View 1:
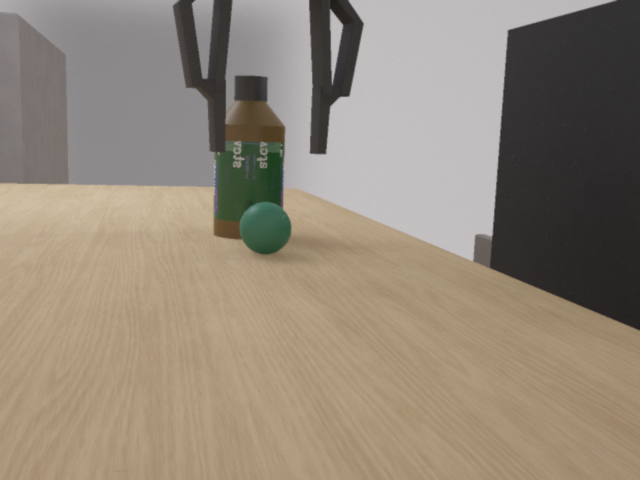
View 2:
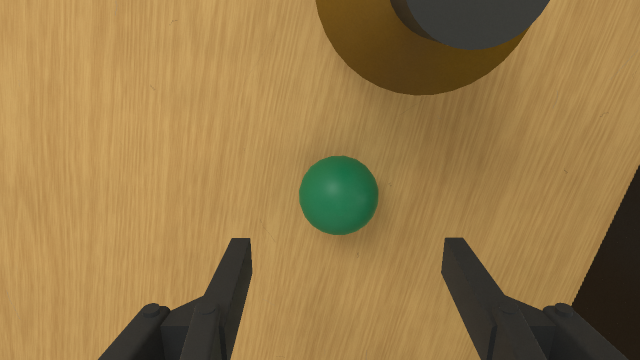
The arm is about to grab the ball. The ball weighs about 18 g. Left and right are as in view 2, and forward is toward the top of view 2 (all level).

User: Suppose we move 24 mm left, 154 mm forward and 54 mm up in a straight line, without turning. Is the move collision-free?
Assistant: No
